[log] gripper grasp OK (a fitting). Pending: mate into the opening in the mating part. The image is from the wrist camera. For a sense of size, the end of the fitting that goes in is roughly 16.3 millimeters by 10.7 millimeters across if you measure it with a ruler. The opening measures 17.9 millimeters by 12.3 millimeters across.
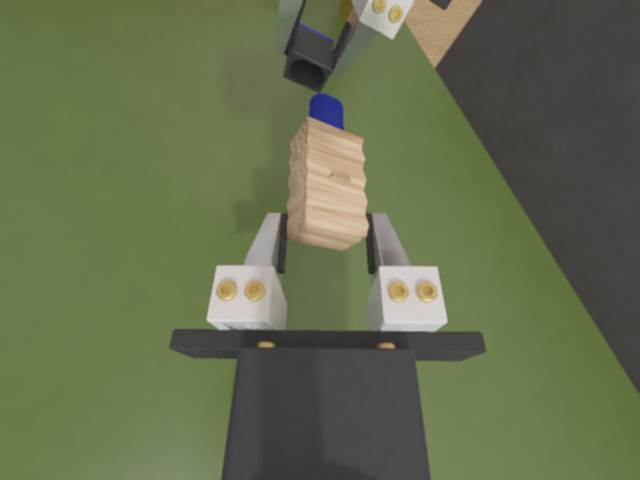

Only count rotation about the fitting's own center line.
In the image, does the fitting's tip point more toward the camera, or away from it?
away
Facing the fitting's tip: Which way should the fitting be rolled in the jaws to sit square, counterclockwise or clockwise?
clockwise
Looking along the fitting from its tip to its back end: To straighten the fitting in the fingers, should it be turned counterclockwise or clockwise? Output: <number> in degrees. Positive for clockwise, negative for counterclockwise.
30
